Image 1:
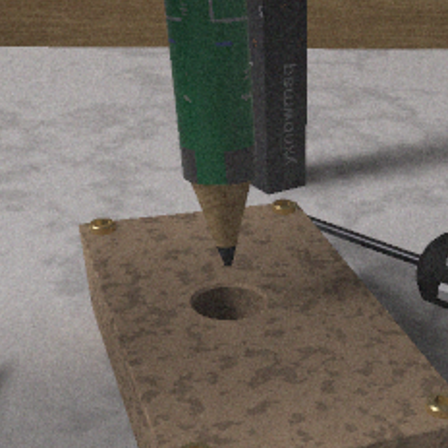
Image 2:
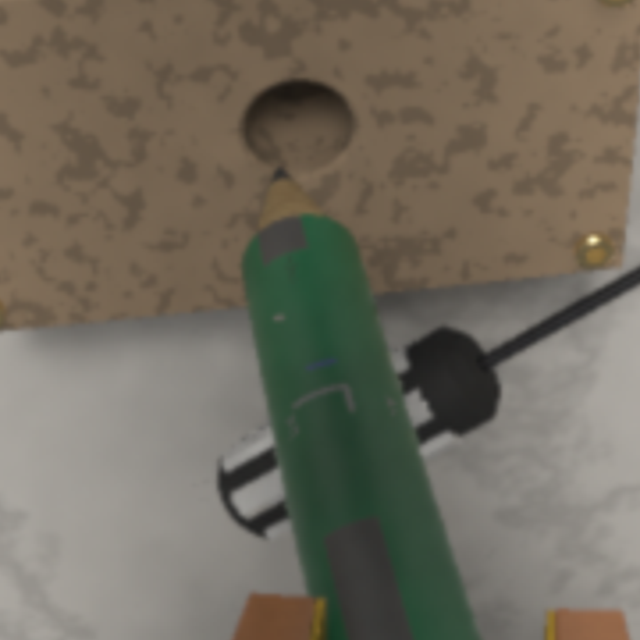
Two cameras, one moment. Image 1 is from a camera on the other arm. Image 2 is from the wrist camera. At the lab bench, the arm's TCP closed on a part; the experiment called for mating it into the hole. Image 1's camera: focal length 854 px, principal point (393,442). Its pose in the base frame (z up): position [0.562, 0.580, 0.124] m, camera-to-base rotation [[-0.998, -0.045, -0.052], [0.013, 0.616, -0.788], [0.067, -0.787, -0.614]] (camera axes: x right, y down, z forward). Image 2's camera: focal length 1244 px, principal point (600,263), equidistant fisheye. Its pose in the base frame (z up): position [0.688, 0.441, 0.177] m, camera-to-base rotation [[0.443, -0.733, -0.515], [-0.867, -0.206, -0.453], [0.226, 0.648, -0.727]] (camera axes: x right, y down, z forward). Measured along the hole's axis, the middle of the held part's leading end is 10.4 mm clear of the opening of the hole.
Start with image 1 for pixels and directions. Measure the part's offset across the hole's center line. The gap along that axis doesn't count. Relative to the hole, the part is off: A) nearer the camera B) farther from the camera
A
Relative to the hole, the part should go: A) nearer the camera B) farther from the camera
B
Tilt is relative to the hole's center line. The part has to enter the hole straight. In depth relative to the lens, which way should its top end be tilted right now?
Toward the lens
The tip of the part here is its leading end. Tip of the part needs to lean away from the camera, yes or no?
Yes
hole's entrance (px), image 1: (229,300)
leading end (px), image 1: (228,265)
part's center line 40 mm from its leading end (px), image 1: (211,71)
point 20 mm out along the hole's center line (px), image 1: (224,218)
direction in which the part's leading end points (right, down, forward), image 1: [-0.02, 0.84, 0.54]
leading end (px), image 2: (279,171)
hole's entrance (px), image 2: (298,130)
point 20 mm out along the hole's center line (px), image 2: (304,215)
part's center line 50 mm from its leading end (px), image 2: (343,436)
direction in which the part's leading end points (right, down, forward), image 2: [-0.33, -0.63, 0.70]
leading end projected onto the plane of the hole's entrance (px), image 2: (278,129)
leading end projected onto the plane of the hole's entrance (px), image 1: (230,307)
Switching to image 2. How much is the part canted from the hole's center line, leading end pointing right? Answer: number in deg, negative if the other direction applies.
-6.0
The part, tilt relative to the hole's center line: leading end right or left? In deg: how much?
left, 6.0 degrees
